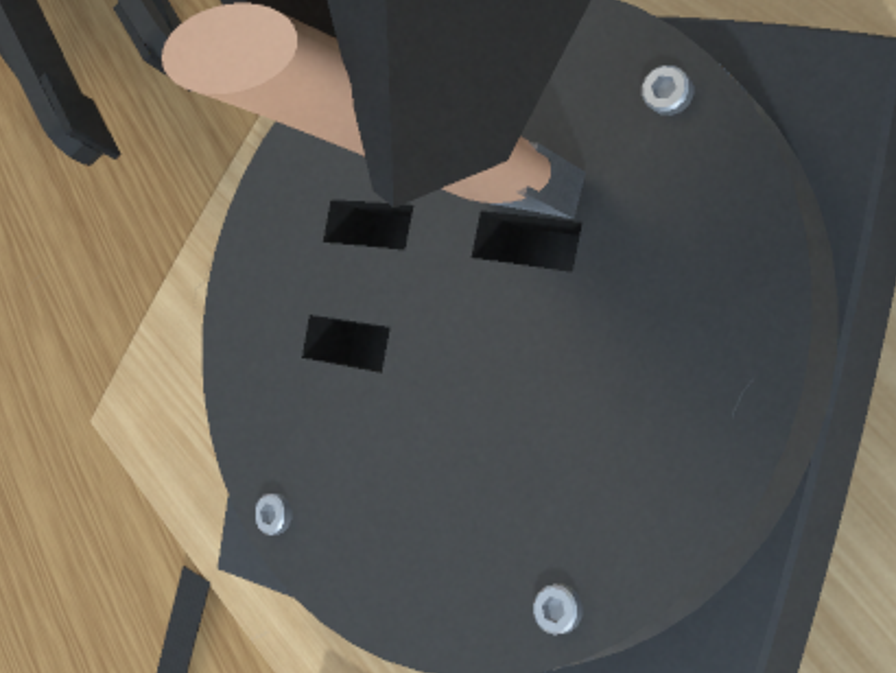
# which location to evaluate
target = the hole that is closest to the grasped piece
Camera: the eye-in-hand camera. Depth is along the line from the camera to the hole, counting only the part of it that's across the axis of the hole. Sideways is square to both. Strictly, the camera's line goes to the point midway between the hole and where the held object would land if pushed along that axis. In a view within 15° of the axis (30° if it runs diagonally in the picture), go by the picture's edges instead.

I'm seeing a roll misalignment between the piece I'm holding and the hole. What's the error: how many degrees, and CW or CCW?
3.1° CW

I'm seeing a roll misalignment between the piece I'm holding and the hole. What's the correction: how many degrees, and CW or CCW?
3.1° CCW

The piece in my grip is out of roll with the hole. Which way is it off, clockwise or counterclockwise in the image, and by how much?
Clockwise, by 3.1°.

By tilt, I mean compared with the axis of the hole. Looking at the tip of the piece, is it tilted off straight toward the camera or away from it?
Away

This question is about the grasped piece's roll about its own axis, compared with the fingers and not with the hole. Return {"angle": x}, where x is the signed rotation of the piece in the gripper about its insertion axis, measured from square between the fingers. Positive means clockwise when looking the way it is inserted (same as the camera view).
{"angle": -24.6}

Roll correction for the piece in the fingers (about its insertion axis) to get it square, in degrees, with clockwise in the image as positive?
24.6°

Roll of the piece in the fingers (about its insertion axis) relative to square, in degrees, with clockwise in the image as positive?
-24.6°

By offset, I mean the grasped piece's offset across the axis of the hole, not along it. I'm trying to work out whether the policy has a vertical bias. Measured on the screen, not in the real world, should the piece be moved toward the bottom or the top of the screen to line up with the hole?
Bottom

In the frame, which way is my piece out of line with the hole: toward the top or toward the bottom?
top
